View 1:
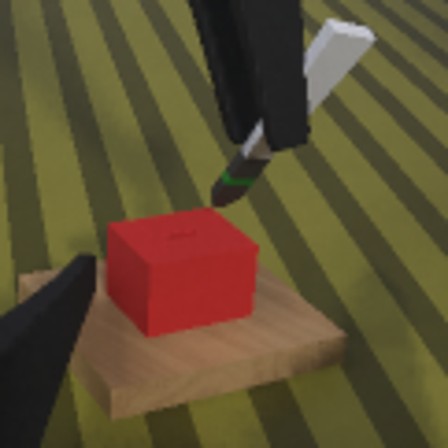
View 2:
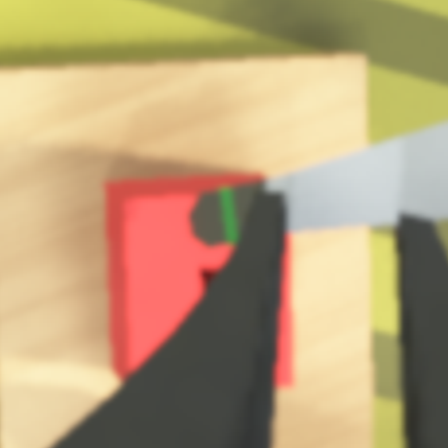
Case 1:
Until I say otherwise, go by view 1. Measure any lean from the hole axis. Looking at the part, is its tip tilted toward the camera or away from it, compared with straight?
away
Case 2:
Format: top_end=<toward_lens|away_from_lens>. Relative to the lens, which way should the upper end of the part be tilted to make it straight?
top_end=away_from_lens
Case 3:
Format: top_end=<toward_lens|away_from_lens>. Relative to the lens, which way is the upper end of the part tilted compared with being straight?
top_end=toward_lens
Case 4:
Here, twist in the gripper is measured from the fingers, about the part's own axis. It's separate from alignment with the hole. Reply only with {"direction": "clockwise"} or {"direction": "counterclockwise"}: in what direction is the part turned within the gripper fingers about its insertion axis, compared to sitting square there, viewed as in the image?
{"direction": "counterclockwise"}
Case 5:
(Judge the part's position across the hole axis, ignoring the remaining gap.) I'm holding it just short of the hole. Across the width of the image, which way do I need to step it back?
To the left.
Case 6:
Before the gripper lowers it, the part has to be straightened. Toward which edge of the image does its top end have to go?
Left
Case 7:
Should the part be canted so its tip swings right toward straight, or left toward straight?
Right
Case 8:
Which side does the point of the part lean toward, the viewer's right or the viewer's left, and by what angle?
The viewer's left, 25°
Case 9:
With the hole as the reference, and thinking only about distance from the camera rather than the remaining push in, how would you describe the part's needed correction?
Closer to the camera
